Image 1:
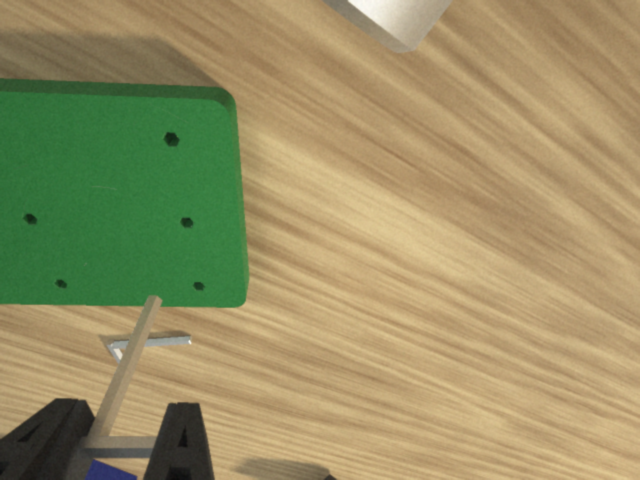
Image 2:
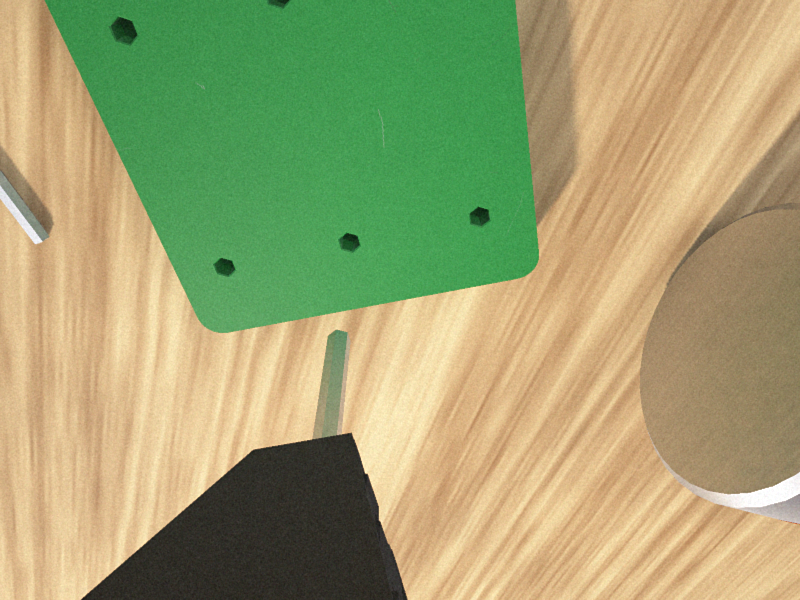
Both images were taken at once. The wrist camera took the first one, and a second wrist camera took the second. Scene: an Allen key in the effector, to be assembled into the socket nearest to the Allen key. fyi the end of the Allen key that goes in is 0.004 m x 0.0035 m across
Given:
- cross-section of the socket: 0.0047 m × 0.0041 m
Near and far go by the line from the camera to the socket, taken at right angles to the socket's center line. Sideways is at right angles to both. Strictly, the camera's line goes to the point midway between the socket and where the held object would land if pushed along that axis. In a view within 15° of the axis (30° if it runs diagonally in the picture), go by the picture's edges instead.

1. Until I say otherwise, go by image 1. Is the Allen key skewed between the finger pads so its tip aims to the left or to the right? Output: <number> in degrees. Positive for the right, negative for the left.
-1.8
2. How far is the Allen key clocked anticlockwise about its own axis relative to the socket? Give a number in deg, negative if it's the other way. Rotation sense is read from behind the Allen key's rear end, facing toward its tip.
0.0
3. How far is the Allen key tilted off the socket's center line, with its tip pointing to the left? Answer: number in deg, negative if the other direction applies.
+0.2
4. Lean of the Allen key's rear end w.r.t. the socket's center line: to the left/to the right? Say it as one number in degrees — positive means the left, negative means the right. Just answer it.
-0.2
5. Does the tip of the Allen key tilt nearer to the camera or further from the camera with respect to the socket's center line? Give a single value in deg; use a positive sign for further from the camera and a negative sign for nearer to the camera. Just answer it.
-0.4
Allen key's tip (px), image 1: x=154, y=299
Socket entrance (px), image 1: x=186, y=222
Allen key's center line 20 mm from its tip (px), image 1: x=126, y=367
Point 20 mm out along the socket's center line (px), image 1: x=169, y=262
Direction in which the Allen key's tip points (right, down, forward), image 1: [-0.02, -0.61, 0.79]
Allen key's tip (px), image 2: x=339, y=337
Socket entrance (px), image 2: x=349, y=242
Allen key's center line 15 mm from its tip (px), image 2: x=331, y=397
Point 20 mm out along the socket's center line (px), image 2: x=344, y=291
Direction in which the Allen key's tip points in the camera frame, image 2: [-0.01, -0.55, 0.84]
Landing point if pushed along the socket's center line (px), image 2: x=349, y=243
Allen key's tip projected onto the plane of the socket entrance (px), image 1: x=187, y=222
